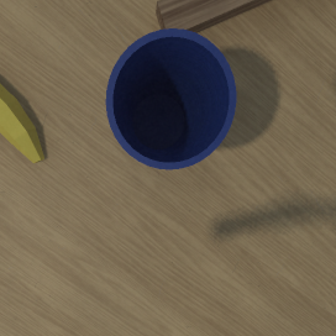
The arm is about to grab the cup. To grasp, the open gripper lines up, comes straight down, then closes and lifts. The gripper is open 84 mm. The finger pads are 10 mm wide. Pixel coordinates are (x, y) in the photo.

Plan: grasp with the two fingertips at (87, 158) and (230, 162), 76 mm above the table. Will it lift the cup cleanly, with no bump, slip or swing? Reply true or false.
false
